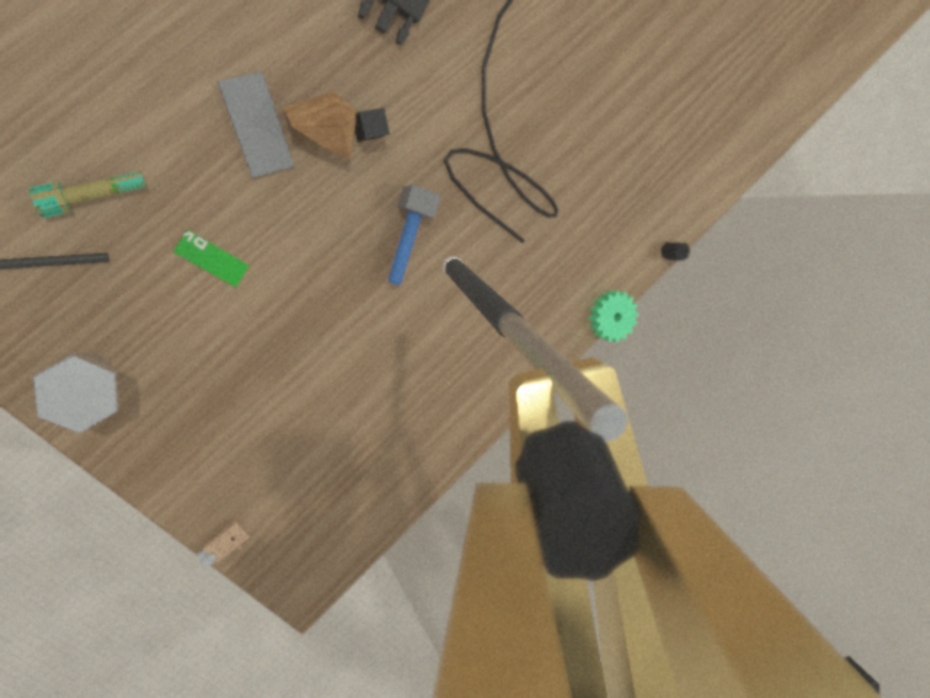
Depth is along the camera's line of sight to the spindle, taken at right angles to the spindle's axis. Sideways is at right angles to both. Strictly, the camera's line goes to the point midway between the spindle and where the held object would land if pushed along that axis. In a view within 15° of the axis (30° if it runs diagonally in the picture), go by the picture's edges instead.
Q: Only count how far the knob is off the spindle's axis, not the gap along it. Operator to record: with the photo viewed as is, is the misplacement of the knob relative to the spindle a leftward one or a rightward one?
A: Leftward

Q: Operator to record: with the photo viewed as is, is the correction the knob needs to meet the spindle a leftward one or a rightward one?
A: Rightward

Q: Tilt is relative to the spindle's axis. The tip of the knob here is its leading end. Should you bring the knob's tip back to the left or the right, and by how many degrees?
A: The left, 11°
